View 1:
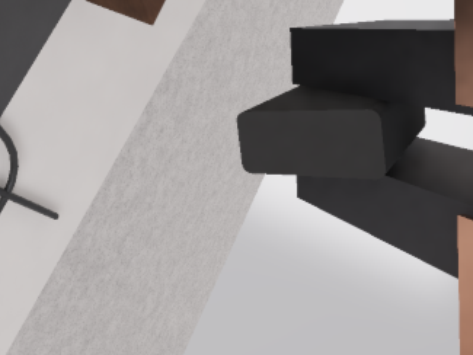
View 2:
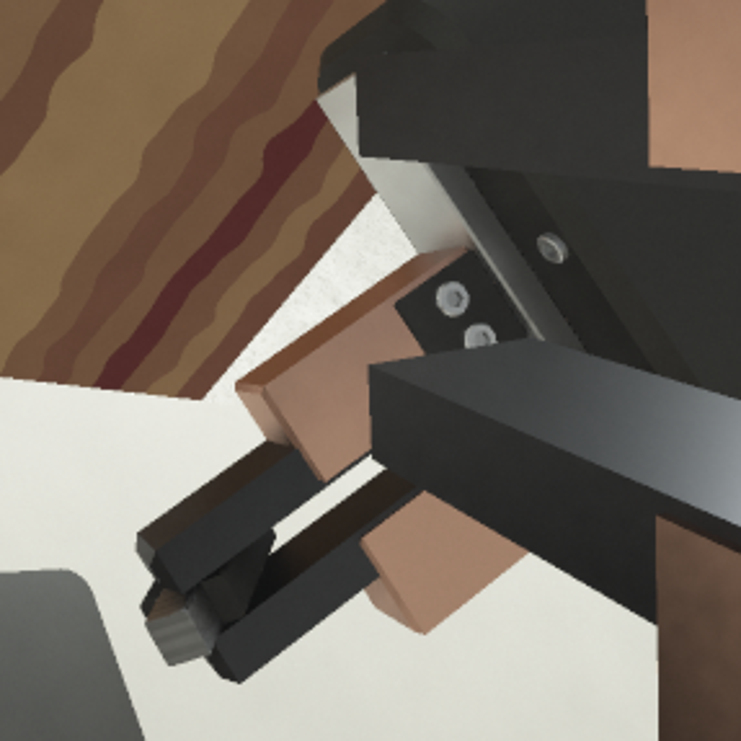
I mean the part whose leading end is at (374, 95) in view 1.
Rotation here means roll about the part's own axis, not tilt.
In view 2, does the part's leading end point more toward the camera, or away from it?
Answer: toward
